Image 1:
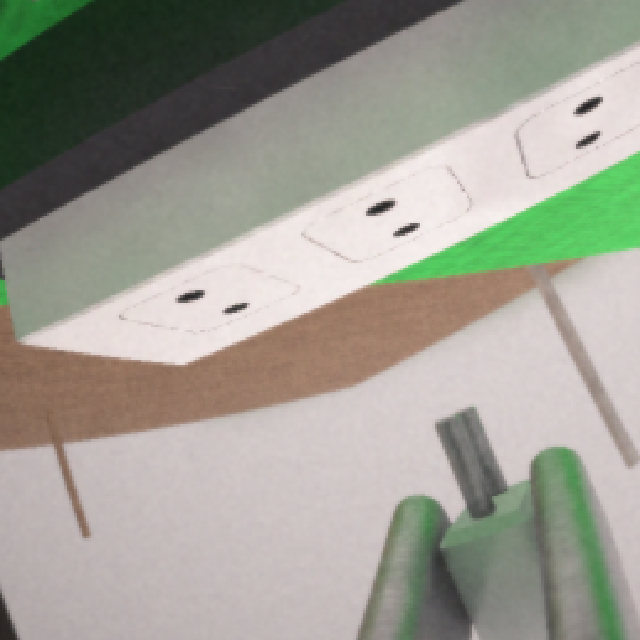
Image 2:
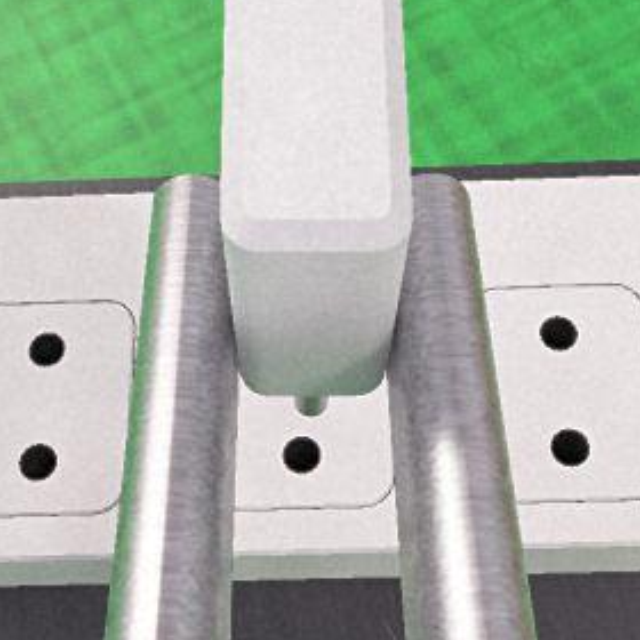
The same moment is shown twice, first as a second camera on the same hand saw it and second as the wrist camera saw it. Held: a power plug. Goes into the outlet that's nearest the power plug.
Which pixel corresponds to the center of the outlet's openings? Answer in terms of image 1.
(394, 219)

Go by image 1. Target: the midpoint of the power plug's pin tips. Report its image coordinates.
(455, 413)

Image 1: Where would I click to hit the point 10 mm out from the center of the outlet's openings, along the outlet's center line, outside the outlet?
(414, 266)

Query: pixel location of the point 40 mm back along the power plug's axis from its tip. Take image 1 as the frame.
(538, 612)

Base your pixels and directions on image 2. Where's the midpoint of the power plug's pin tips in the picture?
(310, 332)

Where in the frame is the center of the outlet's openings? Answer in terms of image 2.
(301, 397)

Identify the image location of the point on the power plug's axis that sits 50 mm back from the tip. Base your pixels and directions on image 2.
(314, 114)

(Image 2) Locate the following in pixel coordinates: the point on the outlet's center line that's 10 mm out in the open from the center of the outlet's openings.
(297, 376)

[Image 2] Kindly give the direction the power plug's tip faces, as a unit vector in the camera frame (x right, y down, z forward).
[-0.01, 0.42, 0.91]

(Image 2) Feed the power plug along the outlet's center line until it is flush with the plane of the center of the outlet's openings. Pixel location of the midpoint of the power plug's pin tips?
(323, 420)

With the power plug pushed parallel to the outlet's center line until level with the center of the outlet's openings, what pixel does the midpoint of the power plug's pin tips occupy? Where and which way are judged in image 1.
(372, 222)

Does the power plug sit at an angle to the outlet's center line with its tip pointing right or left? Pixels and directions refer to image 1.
right

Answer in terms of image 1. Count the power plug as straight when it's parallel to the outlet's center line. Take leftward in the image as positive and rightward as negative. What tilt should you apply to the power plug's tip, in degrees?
3°

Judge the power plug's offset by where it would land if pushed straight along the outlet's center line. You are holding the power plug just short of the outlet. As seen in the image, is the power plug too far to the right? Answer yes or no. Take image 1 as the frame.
No

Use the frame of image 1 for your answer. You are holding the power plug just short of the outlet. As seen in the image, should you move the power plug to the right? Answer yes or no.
Yes

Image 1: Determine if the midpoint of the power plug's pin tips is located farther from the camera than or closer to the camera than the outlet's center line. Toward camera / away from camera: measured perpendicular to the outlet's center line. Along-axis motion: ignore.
closer

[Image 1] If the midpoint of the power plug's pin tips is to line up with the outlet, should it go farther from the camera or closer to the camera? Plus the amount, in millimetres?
farther, 3 mm

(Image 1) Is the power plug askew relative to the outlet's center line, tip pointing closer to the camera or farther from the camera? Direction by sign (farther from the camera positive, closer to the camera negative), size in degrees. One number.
-2
